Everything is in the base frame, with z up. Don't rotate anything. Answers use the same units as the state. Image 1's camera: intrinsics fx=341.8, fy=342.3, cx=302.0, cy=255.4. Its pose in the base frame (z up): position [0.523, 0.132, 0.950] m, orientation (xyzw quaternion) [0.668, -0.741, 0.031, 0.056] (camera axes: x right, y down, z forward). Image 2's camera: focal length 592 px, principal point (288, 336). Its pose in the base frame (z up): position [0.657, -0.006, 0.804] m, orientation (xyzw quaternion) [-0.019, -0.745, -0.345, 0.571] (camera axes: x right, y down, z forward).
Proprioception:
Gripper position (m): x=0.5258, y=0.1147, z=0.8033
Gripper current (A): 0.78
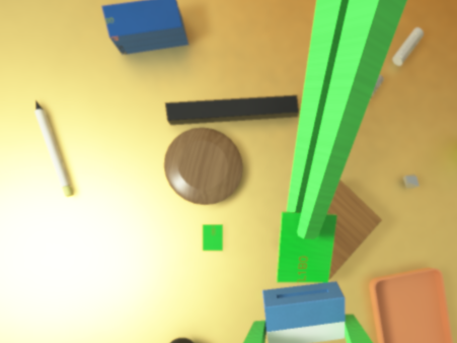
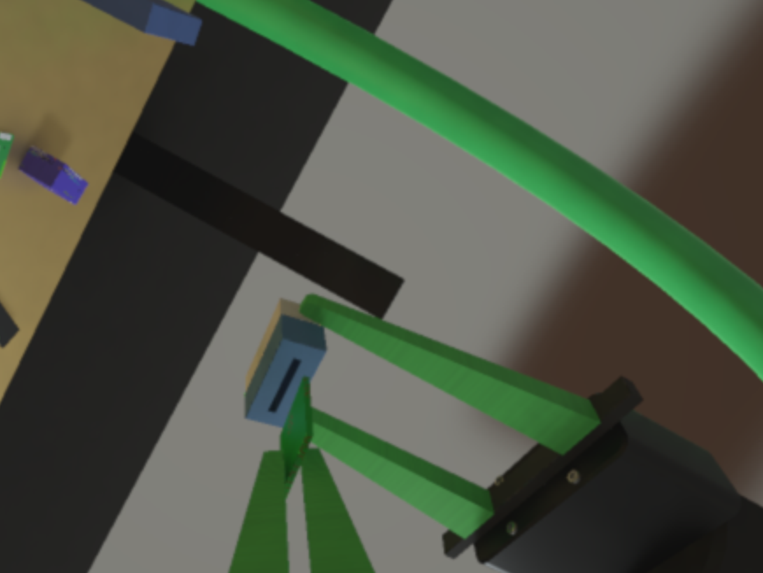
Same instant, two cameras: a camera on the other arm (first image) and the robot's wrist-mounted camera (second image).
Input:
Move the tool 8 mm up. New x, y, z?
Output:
x=0.5258, y=0.1147, z=0.8113

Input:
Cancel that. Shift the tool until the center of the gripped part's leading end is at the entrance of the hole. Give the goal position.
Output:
x=0.5196, y=0.1145, z=0.7967
